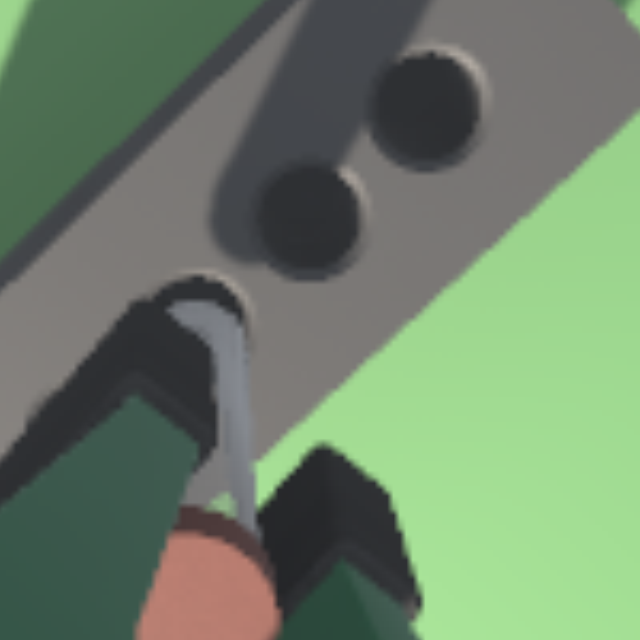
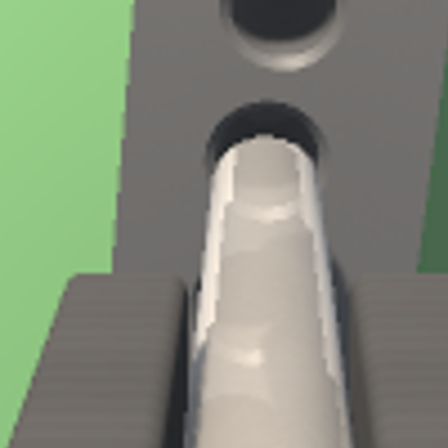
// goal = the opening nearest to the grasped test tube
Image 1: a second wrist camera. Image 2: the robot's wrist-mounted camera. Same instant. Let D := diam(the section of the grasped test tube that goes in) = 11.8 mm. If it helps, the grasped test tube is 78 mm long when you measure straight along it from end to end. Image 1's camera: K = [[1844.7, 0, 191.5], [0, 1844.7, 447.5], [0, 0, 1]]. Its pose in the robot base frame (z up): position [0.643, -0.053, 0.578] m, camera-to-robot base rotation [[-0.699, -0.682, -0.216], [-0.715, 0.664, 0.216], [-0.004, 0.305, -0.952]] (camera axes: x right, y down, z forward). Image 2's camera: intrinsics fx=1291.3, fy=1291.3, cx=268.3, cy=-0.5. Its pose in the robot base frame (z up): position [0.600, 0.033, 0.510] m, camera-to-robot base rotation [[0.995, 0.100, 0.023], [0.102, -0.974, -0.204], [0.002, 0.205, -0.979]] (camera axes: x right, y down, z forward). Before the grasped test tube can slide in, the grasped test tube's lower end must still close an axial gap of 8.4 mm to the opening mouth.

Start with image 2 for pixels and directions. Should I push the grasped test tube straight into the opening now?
Yes. It's lined up and straight, so guide it straight in.
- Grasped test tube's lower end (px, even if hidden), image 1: (196, 348)
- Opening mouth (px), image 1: (196, 328)
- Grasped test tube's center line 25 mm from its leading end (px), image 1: (193, 412)
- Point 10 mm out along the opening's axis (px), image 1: (195, 350)
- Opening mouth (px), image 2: (267, 161)
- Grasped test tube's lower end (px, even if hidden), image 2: (265, 185)
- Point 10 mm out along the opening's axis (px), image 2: (267, 191)
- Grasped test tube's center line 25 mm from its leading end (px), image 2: (266, 276)
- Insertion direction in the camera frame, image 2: [0.00, -0.20, 0.98]
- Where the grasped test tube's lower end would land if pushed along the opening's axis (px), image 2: (265, 160)
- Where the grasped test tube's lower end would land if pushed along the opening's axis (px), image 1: (196, 330)
